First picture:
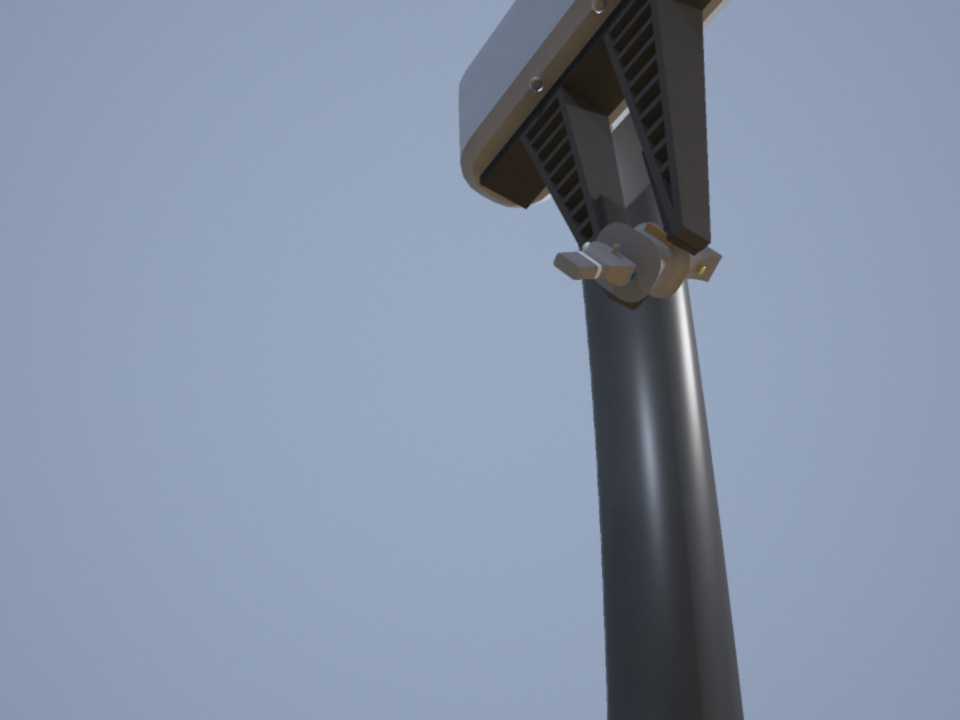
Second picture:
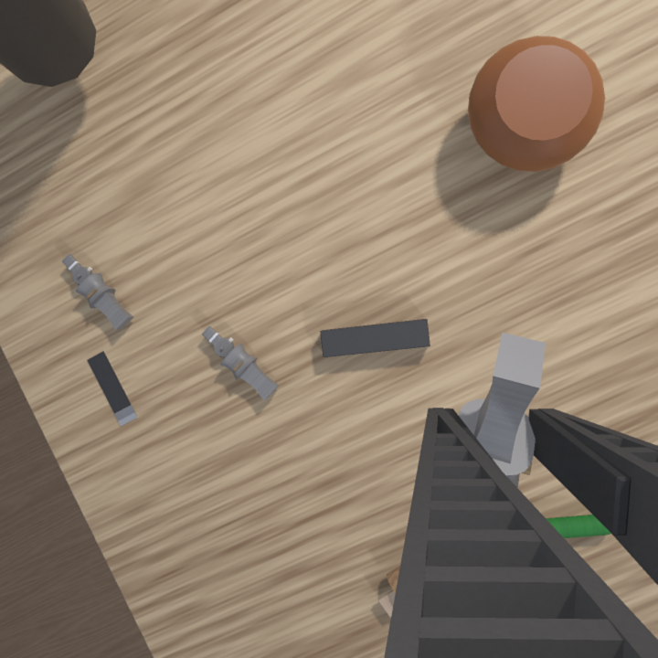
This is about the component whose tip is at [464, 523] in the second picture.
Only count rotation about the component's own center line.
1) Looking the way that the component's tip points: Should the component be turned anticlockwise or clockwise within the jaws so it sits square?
anticlockwise

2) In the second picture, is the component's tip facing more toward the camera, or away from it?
away
